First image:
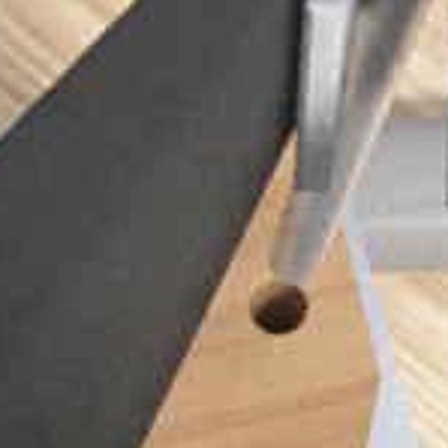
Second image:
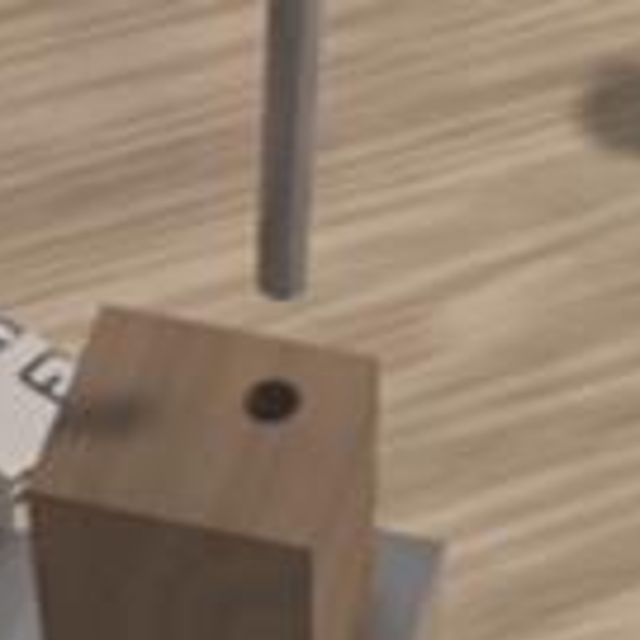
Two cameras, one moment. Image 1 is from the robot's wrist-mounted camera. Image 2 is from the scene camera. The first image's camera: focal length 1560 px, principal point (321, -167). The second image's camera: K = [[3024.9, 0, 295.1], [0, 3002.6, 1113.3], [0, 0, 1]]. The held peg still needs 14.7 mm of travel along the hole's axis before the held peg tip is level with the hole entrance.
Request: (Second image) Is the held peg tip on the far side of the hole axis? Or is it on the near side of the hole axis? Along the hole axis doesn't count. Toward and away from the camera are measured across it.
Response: Far side
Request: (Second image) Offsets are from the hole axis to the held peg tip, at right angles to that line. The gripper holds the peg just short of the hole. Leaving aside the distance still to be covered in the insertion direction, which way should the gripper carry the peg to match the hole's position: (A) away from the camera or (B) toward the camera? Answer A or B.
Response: B
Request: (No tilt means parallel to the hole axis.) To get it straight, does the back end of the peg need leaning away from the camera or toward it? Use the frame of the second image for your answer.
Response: Toward the camera
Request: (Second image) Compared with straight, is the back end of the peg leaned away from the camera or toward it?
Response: Away from the camera
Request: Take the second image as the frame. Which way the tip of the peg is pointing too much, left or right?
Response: It points too much to the left.
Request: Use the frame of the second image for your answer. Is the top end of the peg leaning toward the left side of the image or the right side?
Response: Right side
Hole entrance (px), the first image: (277, 304)
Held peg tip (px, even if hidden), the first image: (294, 260)
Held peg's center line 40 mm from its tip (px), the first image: (368, 67)
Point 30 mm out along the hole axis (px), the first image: (279, 191)
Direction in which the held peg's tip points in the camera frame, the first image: [-0.16, 0.59, 0.79]
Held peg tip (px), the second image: (280, 287)
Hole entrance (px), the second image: (269, 399)
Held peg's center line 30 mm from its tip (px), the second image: (294, 19)
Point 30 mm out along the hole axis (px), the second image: (266, 177)
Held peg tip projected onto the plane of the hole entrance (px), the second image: (281, 392)
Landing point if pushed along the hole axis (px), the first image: (292, 310)
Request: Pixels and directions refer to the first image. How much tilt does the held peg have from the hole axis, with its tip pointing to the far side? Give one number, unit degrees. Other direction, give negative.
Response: -1
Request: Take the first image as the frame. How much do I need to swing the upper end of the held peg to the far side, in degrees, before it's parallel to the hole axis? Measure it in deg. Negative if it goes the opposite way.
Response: -1
